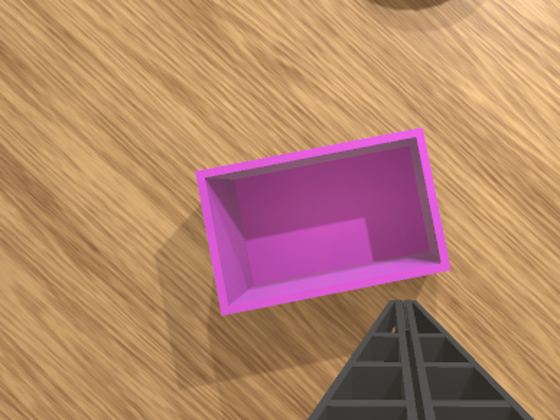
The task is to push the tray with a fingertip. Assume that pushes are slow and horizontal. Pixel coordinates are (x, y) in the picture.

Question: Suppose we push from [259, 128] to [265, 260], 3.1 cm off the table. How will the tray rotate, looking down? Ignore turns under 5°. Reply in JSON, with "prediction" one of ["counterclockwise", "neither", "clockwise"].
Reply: {"prediction": "counterclockwise"}
